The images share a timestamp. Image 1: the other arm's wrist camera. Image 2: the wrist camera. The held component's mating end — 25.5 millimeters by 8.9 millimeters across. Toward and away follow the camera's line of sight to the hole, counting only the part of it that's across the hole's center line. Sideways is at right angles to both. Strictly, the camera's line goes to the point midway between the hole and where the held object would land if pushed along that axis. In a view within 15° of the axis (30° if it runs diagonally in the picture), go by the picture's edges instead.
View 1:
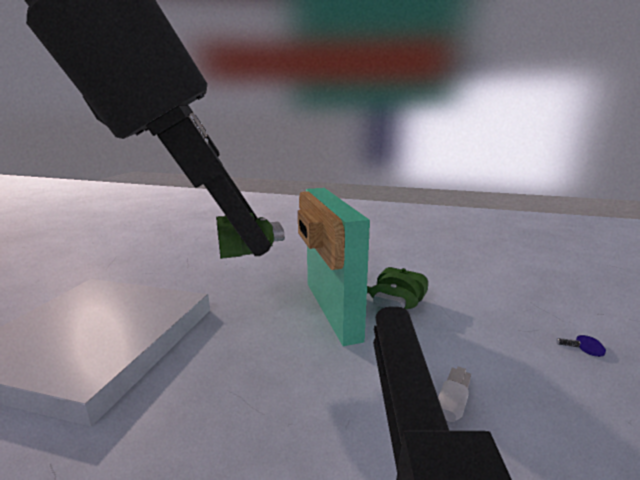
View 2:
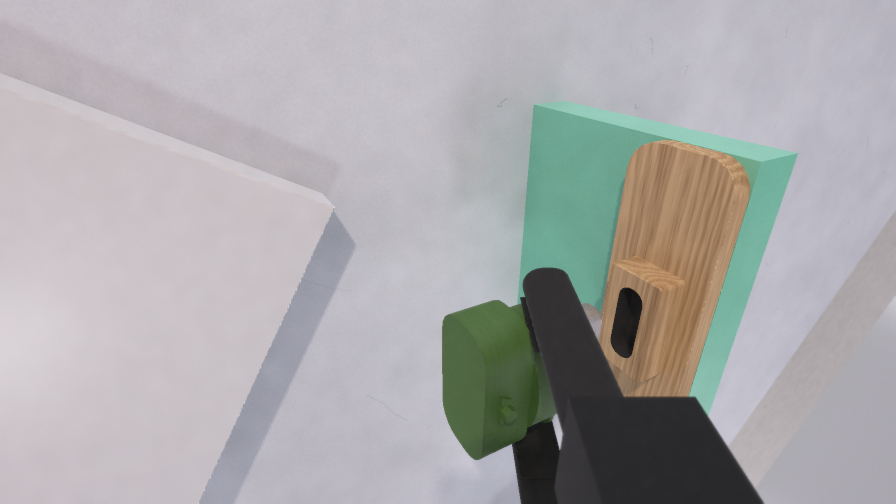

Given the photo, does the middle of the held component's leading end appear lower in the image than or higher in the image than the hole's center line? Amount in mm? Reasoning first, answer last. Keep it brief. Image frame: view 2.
Tip at (588,338), hole at (625,323)
Gap along the axis ≈ 16.4 mm
Pushed straight in, it lands at (625,323)
Its miss has a component of 0.0 px up in the image
Scale that way ≈ 3.2 px/mm
Offset = 0.0 / 3.2 = 0.0 mm
Answer: 0.0 mm
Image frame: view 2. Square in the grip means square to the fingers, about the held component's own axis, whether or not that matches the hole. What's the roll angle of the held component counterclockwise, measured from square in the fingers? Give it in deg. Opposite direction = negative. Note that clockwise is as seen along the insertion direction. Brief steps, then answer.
Across its tip, its midline runs from (578,331) to (597,346)
Square in the fingers, that would run from (578,331) to (597,346)
So it's rolled about 0°
Answer: 0
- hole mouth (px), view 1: (303,228)
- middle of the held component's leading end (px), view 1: (281,230)
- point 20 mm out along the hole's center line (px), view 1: (276,231)
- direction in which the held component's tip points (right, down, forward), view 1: [0.96, -0.10, 0.26]
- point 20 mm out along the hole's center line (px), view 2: (579,341)
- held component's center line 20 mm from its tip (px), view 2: (536,358)
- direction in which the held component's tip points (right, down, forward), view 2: [0.88, -0.22, 0.43]
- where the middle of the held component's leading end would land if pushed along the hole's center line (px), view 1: (303,228)
